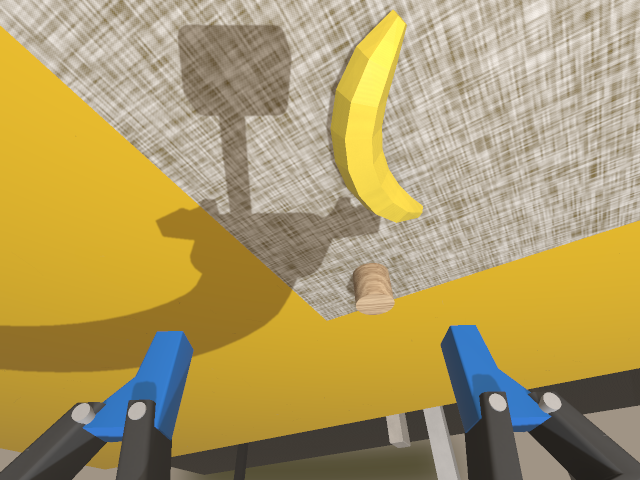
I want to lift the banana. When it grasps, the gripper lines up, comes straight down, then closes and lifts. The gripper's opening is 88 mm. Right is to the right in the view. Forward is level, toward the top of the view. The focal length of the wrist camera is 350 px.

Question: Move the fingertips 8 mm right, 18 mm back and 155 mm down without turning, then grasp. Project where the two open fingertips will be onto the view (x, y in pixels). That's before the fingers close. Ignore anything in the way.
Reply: (260, 144) and (388, 142)

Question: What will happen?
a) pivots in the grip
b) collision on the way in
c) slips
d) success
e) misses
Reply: d
